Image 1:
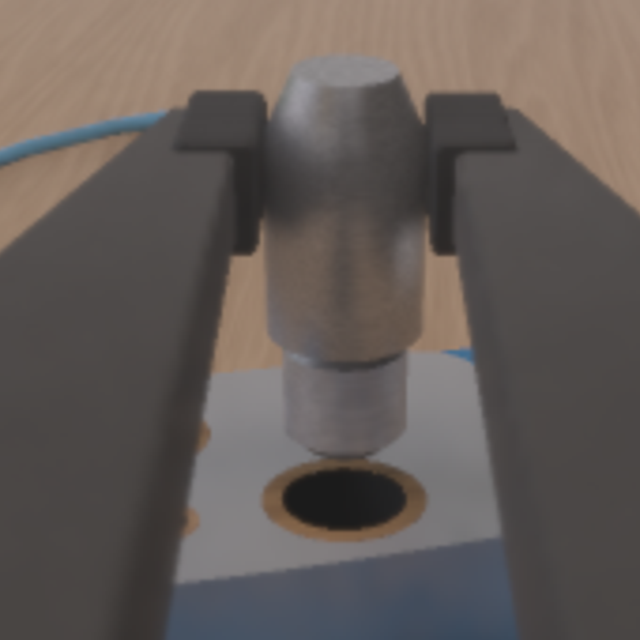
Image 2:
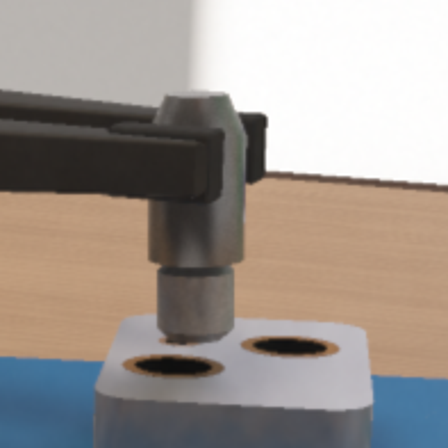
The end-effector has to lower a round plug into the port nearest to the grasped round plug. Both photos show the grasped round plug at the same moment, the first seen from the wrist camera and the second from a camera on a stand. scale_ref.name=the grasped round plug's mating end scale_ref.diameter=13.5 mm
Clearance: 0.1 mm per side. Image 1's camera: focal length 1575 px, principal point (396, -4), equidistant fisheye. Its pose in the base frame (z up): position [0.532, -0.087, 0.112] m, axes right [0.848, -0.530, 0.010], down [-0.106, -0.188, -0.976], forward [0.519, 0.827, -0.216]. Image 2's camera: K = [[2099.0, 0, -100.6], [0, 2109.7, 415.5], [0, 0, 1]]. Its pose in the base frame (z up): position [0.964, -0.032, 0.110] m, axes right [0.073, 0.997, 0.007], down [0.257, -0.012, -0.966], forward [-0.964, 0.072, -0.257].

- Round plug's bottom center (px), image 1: (344, 438)
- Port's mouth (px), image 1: (344, 498)
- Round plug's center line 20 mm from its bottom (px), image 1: (344, 274)
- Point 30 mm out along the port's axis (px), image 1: (343, 245)
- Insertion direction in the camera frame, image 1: [-0.01, 0.98, 0.22]
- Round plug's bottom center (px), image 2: (194, 338)
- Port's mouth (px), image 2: (173, 366)
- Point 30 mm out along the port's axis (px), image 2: (180, 197)
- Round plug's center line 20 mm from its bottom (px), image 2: (196, 224)
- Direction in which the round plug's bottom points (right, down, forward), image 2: [0.02, 0.97, 0.24]
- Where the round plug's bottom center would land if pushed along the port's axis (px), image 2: (193, 368)
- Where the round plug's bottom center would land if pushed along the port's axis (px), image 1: (345, 481)

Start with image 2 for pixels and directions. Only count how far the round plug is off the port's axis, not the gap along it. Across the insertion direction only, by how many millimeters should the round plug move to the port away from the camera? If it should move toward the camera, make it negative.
+1 mm

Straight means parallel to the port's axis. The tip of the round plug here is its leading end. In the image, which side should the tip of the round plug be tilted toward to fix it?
Left

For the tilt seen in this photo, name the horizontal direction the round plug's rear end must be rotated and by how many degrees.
Right, 2°

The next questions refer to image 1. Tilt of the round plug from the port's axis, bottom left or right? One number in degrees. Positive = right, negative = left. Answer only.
0
